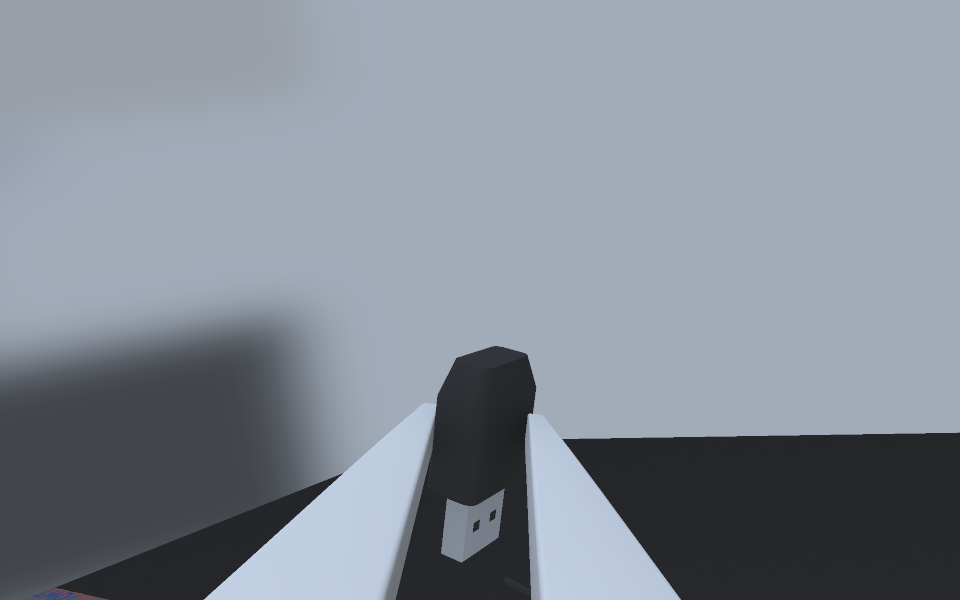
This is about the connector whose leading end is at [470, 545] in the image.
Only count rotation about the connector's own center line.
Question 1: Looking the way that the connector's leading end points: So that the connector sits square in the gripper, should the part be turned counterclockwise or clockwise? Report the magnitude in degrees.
31 degrees counterclockwise
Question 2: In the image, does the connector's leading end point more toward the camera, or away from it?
Away
